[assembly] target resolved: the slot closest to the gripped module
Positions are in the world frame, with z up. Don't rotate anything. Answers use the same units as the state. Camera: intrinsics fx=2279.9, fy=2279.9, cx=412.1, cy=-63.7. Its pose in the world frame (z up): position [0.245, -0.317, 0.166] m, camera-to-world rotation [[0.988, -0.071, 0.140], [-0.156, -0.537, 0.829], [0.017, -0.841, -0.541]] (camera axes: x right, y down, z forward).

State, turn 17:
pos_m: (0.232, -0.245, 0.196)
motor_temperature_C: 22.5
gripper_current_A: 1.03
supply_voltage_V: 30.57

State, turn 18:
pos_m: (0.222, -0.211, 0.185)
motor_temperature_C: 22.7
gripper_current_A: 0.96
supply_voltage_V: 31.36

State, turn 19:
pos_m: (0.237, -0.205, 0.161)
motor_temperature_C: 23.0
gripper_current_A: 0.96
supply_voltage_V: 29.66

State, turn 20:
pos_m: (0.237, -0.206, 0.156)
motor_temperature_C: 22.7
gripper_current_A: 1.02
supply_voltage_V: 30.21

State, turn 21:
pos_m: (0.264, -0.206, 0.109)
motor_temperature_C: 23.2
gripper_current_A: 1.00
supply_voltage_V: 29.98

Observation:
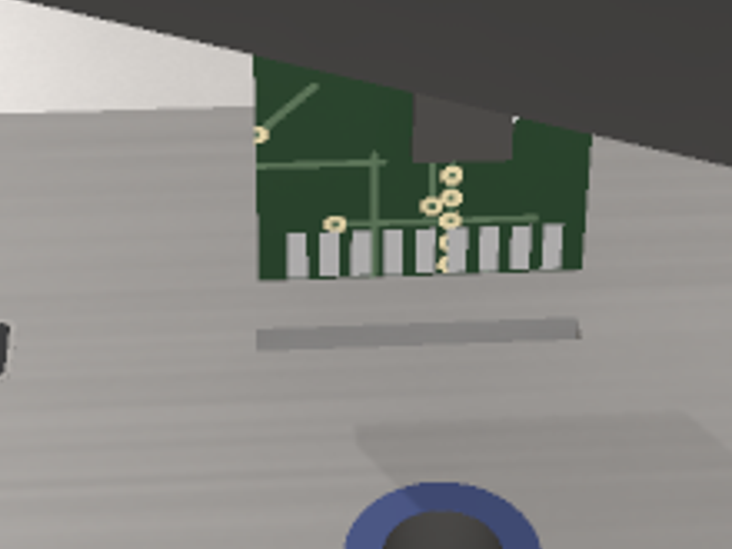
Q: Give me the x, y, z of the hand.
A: (0.264, -0.206, 0.109)
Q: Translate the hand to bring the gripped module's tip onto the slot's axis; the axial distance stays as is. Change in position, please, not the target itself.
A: (0.000, 0.000, 0.000)
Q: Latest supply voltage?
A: 29.98 V
